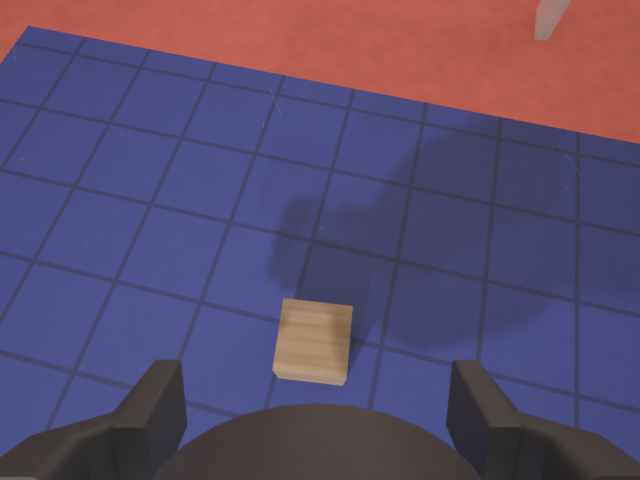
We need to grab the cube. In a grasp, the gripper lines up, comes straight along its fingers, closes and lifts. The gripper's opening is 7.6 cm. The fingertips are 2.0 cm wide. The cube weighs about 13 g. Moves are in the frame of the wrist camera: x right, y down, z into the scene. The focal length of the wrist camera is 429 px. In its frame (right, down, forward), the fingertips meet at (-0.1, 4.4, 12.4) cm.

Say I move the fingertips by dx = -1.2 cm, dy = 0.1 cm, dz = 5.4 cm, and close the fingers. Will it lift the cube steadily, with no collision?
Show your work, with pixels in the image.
Open fingertips: (196, 348) and (379, 348)
Their height above the table: 1.6 cm
Way in: clear.
The fingers overlap it by 1.8 cm from their tips.
Width at the pads: 2.8 cm
Once gripped, the pads press on it head-on.
Weight: about 13 g
Center of mass: (314, 343)
The pads can hold that.
Answer: Yes

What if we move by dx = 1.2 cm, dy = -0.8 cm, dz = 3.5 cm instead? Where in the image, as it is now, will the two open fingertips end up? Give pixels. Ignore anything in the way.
(247, 337) and (453, 337)

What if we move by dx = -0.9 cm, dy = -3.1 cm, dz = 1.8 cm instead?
(174, 280) and (403, 280)

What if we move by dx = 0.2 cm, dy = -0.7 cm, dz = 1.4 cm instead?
(206, 356) and (442, 356)

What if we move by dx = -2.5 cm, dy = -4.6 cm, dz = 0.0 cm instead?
(97, 235) and (360, 236)

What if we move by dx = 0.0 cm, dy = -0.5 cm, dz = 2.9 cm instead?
(210, 350) and (423, 350)

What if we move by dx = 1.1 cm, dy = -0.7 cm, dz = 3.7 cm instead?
(245, 339) and (448, 339)

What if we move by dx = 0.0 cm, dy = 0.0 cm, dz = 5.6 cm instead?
(227, 345) and (408, 345)
